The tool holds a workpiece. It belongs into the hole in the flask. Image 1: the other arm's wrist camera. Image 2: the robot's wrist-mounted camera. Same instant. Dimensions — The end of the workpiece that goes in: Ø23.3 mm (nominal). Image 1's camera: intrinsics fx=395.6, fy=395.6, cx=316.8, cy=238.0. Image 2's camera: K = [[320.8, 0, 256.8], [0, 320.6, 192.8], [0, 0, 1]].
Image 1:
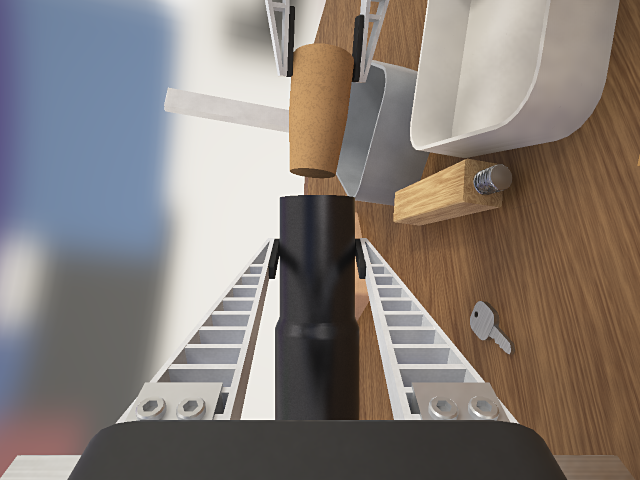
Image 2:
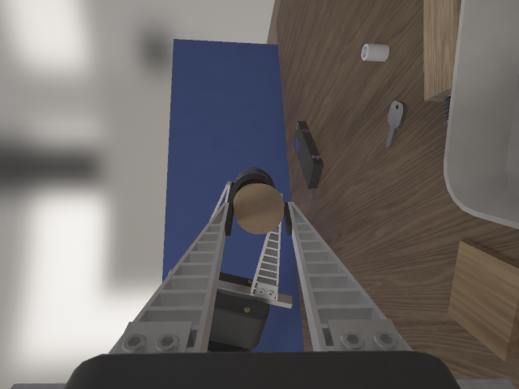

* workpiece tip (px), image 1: [312, 173]
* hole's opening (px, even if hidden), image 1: [317, 198]
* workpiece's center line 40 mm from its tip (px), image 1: [321, 74]
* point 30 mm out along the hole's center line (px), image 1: [317, 122]
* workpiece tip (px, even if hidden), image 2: [250, 201]
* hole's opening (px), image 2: [254, 196]
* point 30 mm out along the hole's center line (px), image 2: [254, 202]
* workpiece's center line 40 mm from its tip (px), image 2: [258, 207]
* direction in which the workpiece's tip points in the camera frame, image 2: [-0.12, -0.06, 0.99]
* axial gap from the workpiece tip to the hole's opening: 9.5 mm
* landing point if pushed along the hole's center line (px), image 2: [250, 199]
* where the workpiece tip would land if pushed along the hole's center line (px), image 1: [312, 197]
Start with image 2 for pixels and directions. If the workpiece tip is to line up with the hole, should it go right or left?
right
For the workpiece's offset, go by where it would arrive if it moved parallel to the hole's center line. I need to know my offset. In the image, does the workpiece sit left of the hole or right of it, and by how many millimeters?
Left of it, 2.2 mm
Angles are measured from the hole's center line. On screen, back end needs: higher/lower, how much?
Lower, 2°
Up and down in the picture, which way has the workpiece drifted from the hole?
Down
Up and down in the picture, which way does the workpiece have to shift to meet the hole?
Up
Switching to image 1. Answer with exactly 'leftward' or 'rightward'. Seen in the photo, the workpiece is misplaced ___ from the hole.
leftward
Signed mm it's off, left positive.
1.8 mm
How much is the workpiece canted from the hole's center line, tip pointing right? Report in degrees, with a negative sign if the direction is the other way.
-5
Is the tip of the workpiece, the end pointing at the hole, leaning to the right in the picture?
No
